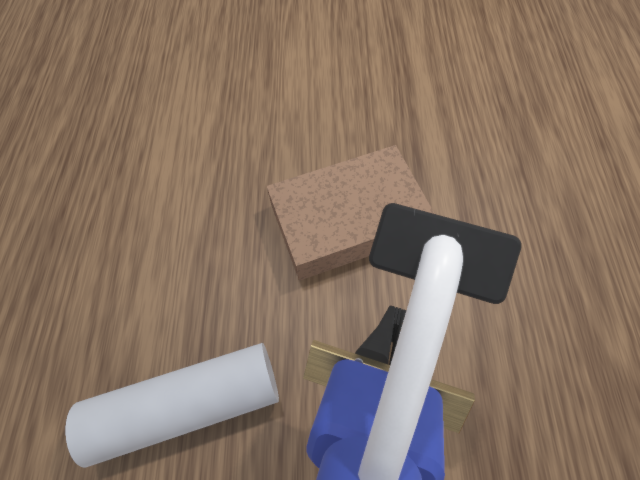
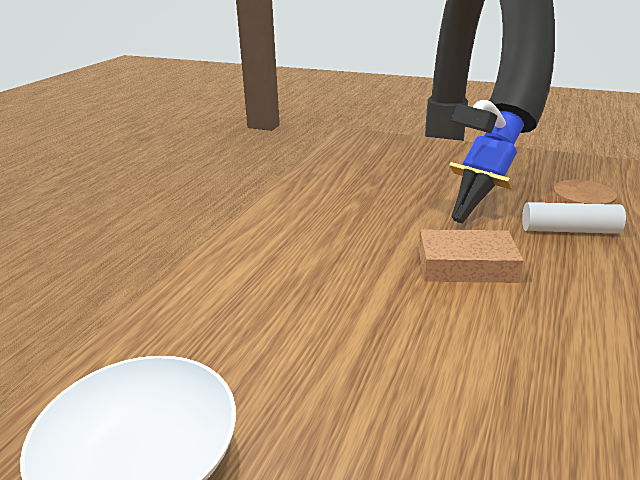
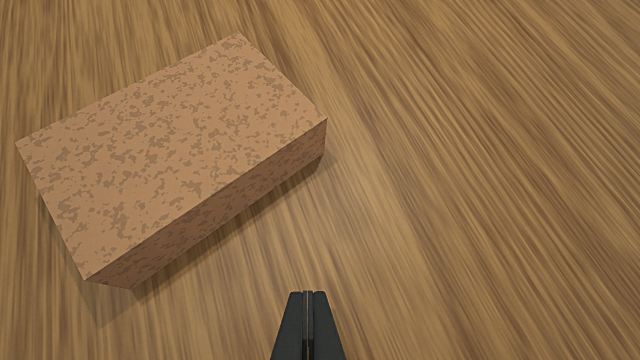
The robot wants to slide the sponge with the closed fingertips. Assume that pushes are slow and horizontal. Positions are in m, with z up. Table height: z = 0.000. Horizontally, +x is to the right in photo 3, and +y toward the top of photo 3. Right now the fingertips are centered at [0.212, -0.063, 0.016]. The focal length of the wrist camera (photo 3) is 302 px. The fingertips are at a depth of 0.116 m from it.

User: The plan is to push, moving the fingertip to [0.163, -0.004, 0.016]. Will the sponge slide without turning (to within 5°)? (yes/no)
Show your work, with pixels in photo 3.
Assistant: The push goes from [307, 305] to [203, 167].
In photo 3, it goes mostly up.
The center of mass is at [190, 148].
The push's line passes through the center of mass.
Pushing up, through the center of mass, slides it with almost no turn.
Answer: yes

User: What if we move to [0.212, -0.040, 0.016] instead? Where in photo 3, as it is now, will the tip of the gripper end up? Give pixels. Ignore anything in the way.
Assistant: [308, 245]
